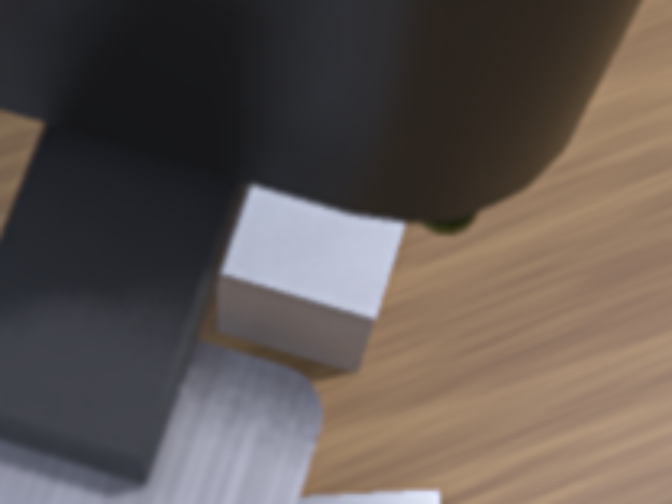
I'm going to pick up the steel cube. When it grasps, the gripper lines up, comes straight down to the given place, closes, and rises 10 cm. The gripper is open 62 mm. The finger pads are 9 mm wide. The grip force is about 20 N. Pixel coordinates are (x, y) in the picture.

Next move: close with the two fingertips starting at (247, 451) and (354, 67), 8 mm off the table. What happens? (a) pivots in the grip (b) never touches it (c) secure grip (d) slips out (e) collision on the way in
c
